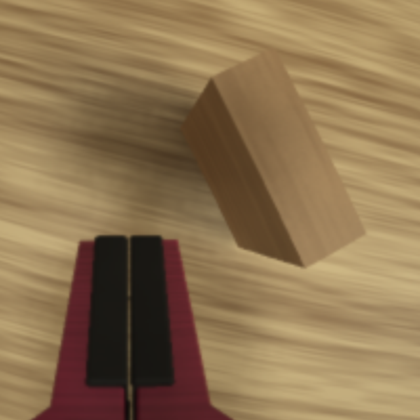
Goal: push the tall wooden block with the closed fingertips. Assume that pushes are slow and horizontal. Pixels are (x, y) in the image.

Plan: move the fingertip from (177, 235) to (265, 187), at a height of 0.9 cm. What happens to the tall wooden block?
It slides, and turns counterclockwise by about 50° (seen from above).
